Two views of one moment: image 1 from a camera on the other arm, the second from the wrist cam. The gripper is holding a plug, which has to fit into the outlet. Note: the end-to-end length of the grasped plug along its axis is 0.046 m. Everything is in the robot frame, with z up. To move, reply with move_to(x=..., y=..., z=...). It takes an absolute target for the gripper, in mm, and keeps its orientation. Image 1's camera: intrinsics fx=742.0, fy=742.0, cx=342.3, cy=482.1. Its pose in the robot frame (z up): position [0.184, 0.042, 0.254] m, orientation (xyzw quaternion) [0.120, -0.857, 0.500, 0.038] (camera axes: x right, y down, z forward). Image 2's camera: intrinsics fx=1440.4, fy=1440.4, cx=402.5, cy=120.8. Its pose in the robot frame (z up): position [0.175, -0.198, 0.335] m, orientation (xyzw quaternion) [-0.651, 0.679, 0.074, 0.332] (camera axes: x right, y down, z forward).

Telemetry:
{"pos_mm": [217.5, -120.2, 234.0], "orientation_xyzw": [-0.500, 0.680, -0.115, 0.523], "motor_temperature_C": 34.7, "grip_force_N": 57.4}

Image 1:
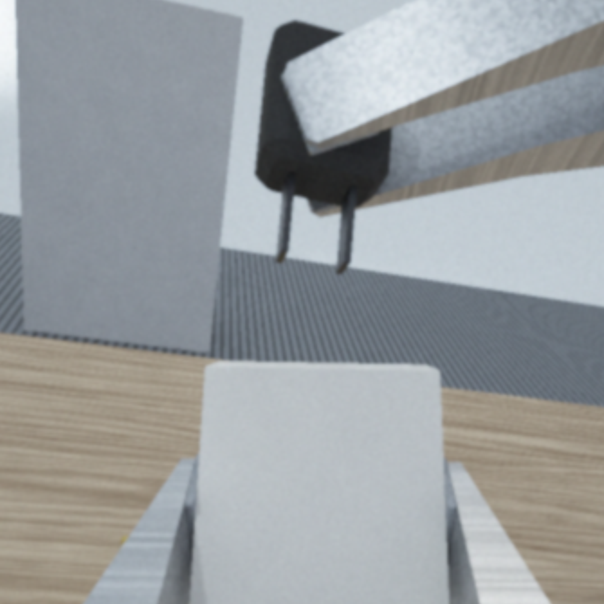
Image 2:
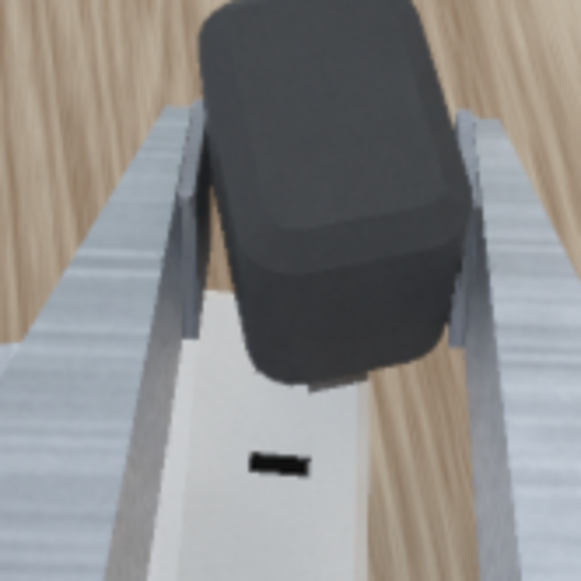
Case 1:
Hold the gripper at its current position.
move_to(x=217.5, y=-120.2, z=234.0)
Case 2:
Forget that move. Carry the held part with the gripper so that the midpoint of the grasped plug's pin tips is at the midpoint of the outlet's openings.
move_to(x=212.1, y=-100.9, z=215.4)
